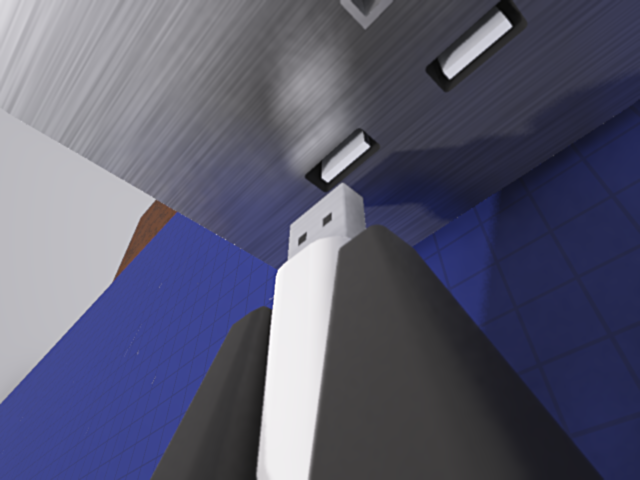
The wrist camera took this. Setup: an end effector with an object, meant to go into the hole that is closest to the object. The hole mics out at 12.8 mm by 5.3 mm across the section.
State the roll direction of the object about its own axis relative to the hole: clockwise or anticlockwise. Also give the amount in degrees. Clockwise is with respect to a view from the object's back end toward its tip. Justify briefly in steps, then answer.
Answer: Across its tip, its midline runs from (315, 204) to (335, 218)
Matched to the hole, that would run from (315, 204) to (335, 218)
So it's rolled about 0°
Final answer: 0°
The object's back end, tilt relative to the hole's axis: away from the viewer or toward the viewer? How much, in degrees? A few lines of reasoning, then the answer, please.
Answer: Tip at (325, 211)
20 mm back along its center line: (326, 318)
If it were straight, that would be at (326, 318)
The difference has a component of 0.0 px toward the viewer
At about 4.71 px/mm, that's 0.0 / 4.71 = 0.0 mm
Its back end leans asin(0.0 / 20) = 0° that way
Final answer: 0°
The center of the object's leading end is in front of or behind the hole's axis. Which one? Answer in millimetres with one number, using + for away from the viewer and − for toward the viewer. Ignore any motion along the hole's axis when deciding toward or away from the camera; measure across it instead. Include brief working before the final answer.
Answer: Tip at (325, 211), hole at (341, 162)
Gap along the axis ≈ 6.7 mm
Pushed straight in, it lands at (325, 185)
Its miss has a component of 22.4 px away from the viewer
Scale that way ≈ 4.97 px/mm
Offset = 22.4 / 4.97 = 4.5 mm
Final answer: 4.5
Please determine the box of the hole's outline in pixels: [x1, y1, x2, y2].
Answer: [302, 126, 382, 193]
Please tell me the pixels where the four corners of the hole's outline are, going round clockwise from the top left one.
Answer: (302, 176), (359, 126), (382, 147), (325, 193)
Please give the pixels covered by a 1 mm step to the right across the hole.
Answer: 6.3
